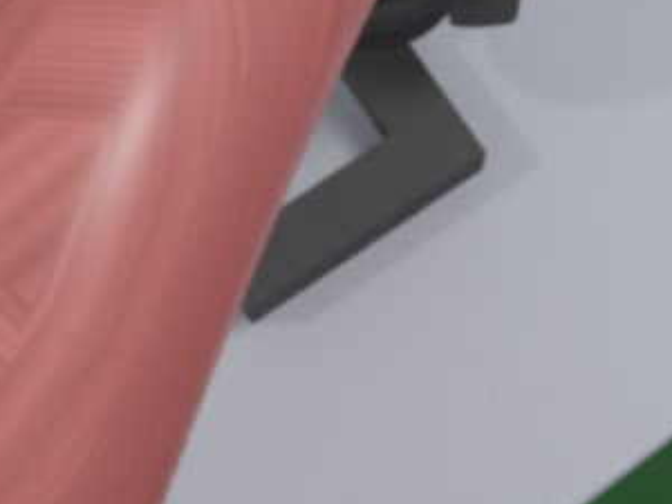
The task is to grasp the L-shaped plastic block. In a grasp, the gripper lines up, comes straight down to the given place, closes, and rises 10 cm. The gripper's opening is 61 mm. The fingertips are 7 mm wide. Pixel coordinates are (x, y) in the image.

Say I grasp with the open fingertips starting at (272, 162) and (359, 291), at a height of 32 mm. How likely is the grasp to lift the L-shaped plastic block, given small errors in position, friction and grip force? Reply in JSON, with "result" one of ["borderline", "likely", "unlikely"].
{"result": "borderline"}
